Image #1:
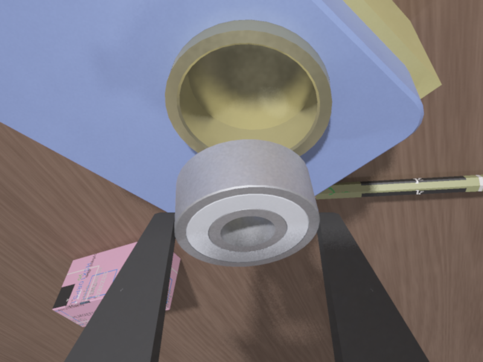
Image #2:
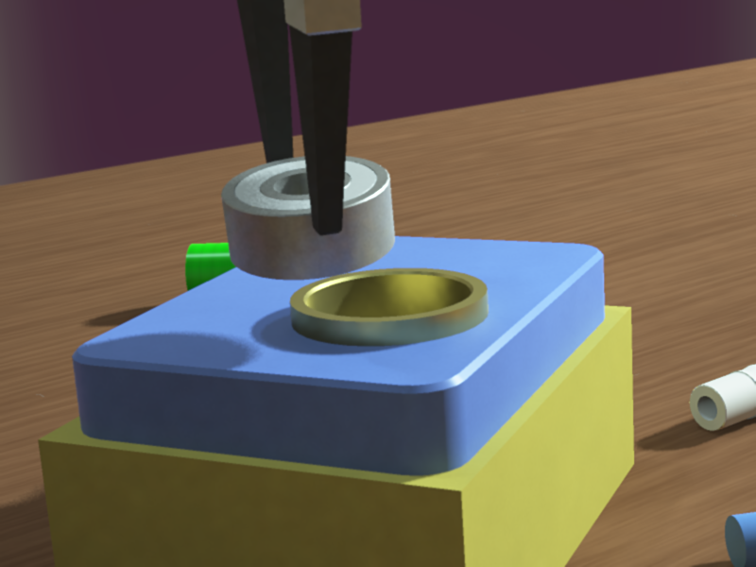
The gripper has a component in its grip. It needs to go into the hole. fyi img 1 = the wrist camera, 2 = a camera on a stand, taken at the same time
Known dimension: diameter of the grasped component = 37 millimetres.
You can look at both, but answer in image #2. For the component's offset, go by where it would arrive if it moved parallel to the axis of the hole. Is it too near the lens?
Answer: Yes
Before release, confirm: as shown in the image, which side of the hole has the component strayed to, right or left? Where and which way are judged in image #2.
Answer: Left
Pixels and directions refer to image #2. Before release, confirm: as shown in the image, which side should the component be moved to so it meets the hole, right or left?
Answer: Right
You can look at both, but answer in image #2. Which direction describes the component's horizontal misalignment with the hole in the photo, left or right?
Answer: Left
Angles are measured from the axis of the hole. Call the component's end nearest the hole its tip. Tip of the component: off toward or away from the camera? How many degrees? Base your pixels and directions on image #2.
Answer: Away, 9°
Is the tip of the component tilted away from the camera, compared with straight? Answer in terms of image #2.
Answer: Yes
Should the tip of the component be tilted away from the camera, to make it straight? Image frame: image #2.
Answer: No
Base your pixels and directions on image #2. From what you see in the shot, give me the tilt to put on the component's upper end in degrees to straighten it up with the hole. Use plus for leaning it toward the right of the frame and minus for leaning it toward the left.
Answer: 2°
